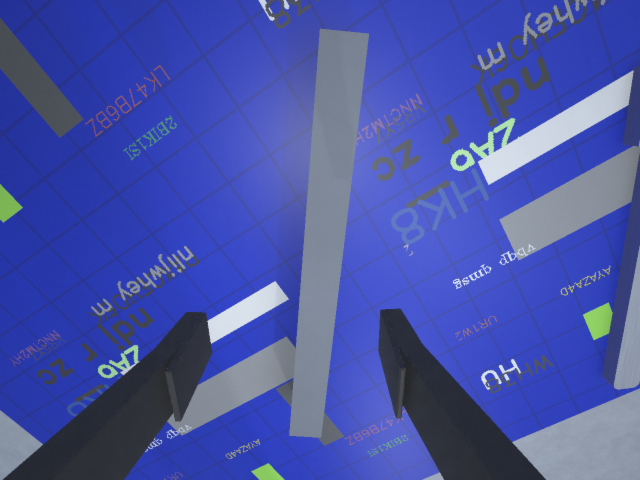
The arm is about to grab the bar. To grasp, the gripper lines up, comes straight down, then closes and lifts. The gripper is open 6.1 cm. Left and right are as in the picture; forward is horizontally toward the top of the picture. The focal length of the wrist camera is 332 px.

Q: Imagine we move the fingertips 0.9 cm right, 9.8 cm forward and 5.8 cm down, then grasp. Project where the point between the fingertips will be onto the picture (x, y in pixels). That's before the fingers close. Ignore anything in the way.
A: (318, 54)

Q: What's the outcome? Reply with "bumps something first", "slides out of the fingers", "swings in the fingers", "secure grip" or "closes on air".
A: secure grip
